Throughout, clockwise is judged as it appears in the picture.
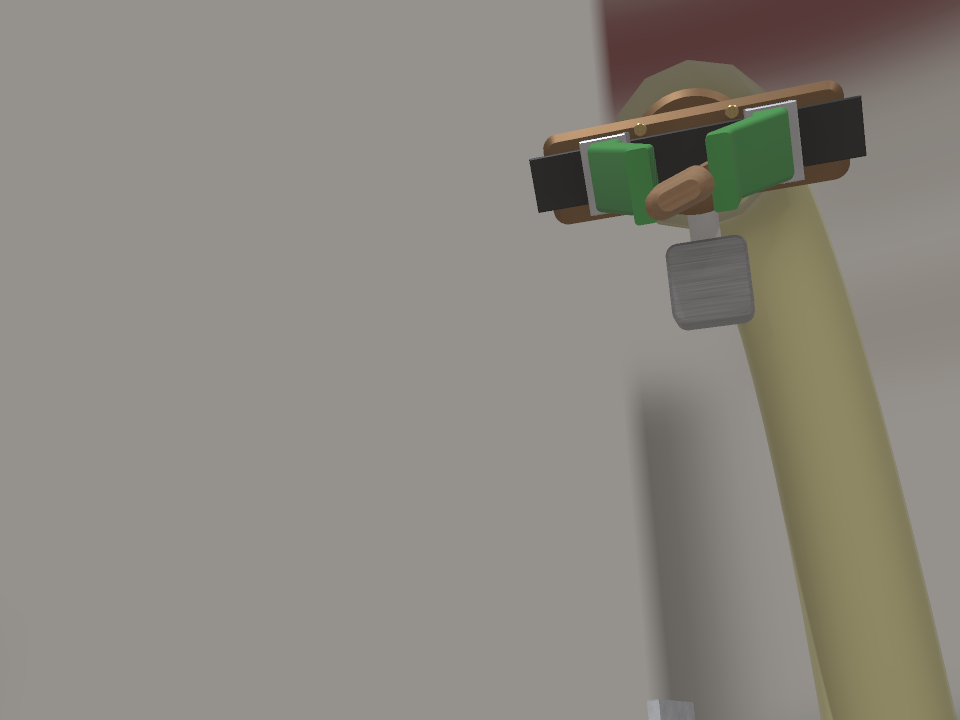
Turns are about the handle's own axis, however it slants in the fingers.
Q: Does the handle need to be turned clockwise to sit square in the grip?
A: Yes
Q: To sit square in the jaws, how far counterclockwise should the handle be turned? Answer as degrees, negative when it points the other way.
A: -19
